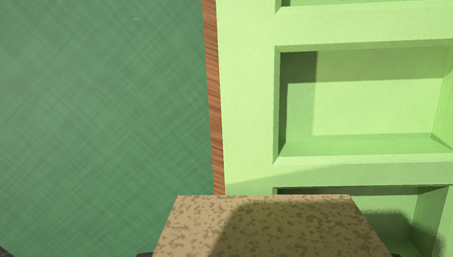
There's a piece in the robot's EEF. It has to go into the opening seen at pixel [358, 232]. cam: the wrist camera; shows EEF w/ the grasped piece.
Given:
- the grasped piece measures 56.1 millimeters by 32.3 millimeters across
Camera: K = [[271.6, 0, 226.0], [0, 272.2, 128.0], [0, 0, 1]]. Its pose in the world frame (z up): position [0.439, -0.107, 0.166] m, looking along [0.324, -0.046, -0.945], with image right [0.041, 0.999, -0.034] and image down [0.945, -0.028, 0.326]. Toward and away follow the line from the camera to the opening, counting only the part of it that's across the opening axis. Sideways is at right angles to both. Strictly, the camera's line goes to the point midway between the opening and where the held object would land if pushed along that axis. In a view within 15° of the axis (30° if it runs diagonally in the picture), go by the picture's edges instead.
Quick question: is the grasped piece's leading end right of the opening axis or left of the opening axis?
Left

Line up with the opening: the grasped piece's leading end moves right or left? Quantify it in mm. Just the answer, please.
Right, 31.9 mm

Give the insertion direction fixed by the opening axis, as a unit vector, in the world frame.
[0.00, 0.00, -1.00]

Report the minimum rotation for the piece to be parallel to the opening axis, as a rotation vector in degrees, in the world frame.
[-1, 2, 0]

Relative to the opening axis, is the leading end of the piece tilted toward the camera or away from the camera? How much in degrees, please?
Away, 2°

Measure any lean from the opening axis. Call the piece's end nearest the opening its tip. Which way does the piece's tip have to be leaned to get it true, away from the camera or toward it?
Toward

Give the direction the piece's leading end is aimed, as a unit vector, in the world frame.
[0.03, 0.02, -1.00]

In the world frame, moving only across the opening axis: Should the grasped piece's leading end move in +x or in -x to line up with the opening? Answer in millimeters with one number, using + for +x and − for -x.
0.8

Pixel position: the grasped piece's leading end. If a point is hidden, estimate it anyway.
[261, 235]

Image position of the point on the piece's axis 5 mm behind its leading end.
[262, 245]

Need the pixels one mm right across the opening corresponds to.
3.0

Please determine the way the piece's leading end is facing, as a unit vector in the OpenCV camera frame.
[0.06, -0.30, 0.95]

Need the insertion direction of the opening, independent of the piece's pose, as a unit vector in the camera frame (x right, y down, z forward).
[0.03, -0.33, 0.94]

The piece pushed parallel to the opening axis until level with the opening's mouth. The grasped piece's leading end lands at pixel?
[261, 231]
